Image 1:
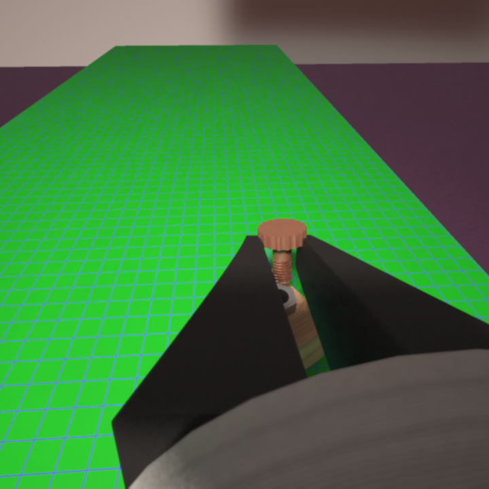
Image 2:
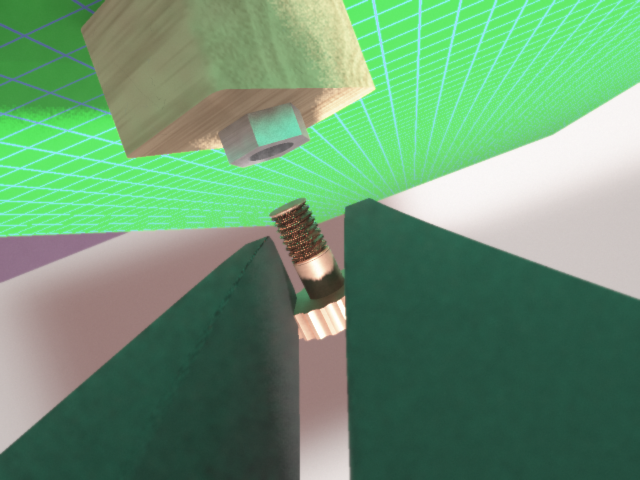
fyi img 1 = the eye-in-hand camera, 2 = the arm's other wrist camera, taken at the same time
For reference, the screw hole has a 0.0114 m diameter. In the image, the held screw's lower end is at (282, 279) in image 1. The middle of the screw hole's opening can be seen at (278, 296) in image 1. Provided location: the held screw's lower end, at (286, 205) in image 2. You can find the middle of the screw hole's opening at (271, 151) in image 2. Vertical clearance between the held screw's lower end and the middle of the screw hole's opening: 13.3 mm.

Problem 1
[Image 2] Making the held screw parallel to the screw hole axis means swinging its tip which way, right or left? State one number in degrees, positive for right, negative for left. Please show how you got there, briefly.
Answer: Tip at (286, 205)
20 mm back along its center line: (322, 279)
If it were straight, that would be at (315, 285)
The difference has a component of 8.4 px right
At about 4.17 px/mm, that's 8.4 / 4.17 = 2.0 mm
Its back end leans asin(2.0 / 20) = 6° that way, so its tip points left
=> 6

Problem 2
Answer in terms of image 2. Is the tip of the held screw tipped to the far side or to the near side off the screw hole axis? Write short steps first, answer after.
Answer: If it were straight, the held screw would be seen about 84° from end-on
It's seen about 98° from end-on
Its back end leans 98 - 84 = 14° to the far side, so its tip points to the near side
=> Near side
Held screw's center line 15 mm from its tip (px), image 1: (282, 254)
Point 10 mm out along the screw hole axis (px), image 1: (280, 283)
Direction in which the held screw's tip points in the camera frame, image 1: [0.07, 0.89, 0.46]
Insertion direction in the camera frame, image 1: [0.00, 0.76, 0.65]
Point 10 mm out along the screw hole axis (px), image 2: (285, 191)
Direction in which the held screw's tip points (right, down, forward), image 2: [-0.42, -0.88, -0.20]
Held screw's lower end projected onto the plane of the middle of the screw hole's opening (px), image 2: (267, 153)
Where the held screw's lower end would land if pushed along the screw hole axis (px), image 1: (280, 296)
